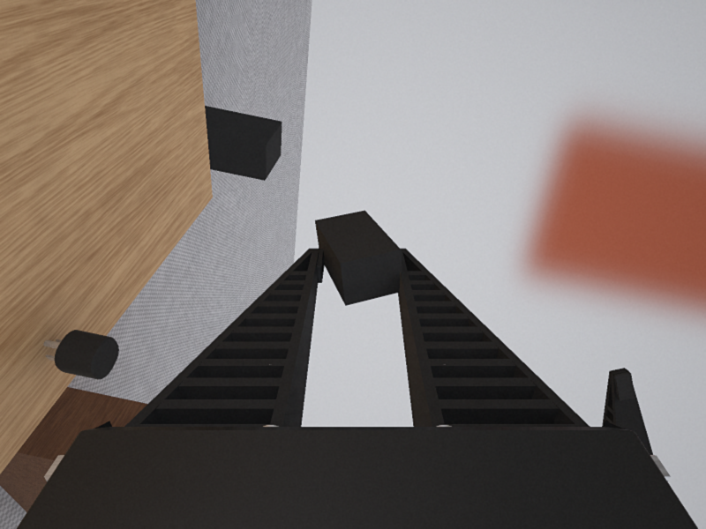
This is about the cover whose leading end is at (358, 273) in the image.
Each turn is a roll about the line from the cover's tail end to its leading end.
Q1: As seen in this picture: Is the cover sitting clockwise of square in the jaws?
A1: No
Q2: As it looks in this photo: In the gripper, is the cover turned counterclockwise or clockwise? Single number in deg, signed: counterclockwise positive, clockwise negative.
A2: 17
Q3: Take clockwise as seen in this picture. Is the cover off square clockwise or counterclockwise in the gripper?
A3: Counterclockwise
